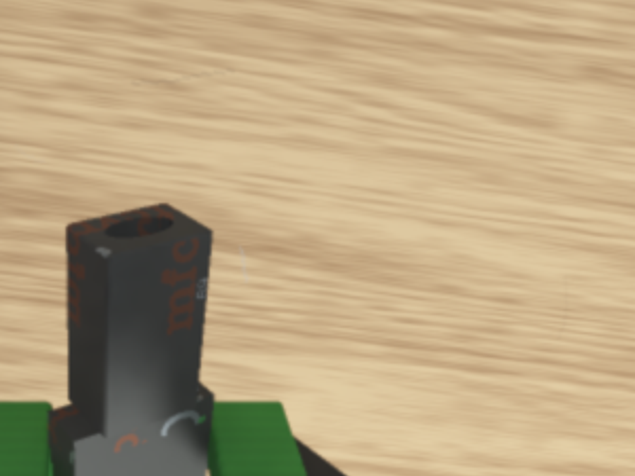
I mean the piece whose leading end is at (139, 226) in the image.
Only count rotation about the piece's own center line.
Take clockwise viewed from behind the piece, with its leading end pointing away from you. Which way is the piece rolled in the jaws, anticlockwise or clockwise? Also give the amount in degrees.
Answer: 29° clockwise
